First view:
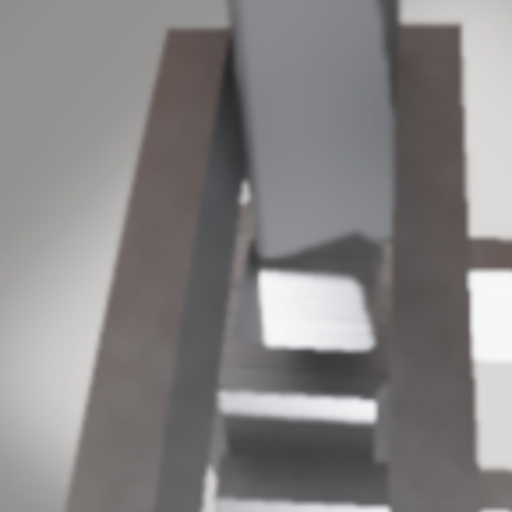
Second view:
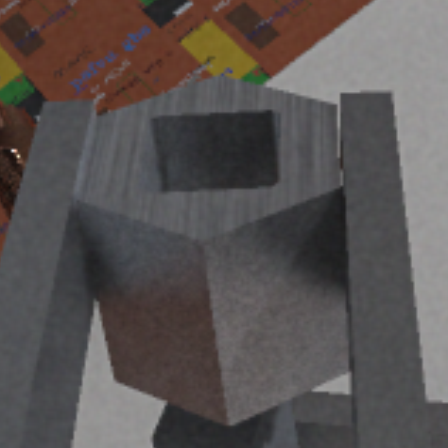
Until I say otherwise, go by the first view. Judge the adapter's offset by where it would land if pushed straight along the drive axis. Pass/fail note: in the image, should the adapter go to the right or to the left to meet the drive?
To the right
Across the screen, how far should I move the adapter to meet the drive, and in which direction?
1.4 mm to the right
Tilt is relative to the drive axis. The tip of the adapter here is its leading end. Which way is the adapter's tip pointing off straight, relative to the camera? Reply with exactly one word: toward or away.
away
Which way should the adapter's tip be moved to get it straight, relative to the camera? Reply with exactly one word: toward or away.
toward
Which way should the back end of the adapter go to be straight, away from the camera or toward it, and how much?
Away from the camera, 3 degrees.
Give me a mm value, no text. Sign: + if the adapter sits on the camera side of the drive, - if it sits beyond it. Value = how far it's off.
3.0
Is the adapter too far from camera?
No
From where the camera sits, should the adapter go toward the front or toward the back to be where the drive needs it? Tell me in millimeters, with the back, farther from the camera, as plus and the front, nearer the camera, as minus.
+3.0 mm
